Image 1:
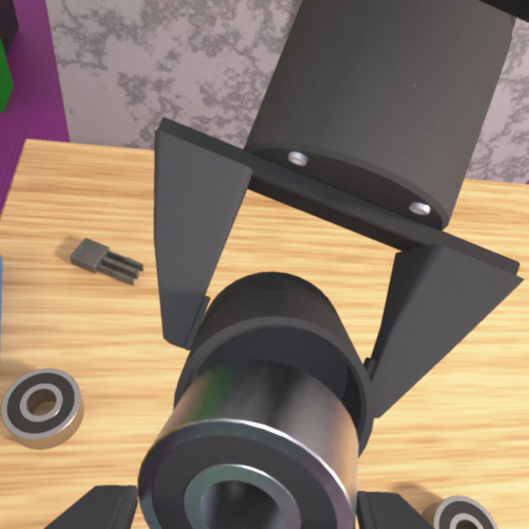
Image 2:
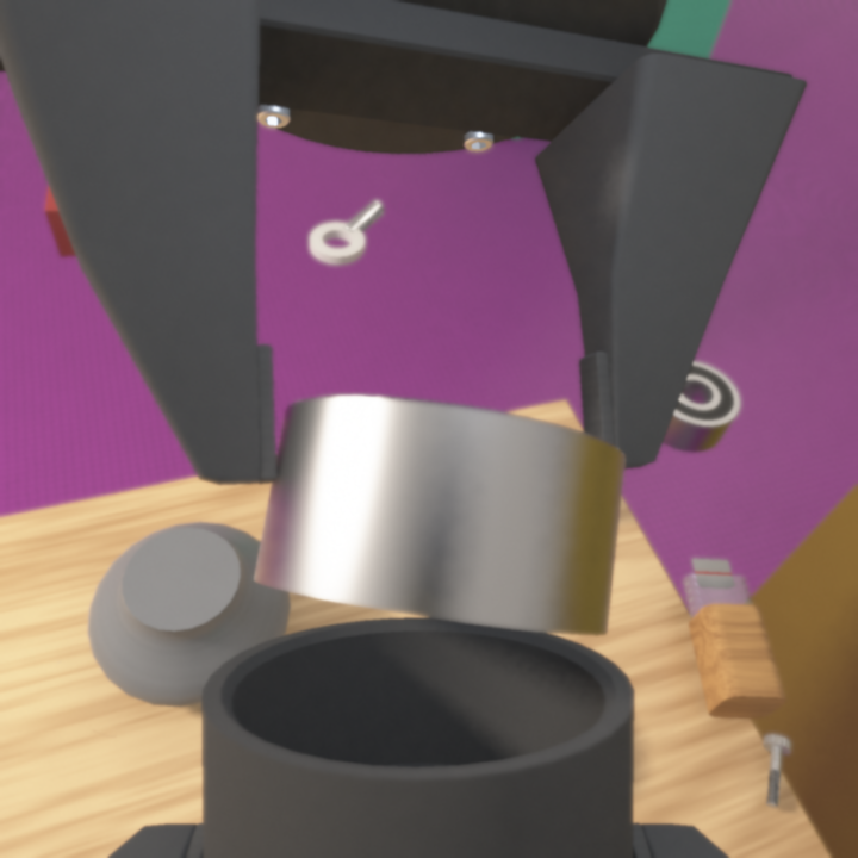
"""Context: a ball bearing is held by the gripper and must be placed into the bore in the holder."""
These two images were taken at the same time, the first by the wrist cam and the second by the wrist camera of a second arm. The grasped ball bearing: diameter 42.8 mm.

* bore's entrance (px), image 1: (274, 412)
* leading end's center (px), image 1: (264, 440)
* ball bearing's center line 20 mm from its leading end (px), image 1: (242, 510)
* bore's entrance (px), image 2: (419, 676)
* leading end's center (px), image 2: (429, 604)
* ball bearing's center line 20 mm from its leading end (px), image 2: (452, 444)
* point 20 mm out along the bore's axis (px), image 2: (418, 508)
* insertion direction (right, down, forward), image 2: [0.00, 1.00, 0.04]
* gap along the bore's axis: 7.7 mm
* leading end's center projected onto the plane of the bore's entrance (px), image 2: (429, 666)
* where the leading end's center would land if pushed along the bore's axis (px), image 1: (264, 422)
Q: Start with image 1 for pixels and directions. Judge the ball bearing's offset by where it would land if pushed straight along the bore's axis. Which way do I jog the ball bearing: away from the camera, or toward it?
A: toward
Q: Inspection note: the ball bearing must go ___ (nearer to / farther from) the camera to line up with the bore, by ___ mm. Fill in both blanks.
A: Nearer to, 2.7 mm
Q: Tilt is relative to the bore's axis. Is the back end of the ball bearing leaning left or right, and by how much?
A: Left, 12.3°
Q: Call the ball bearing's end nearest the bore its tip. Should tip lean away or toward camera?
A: away
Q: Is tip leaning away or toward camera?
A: toward
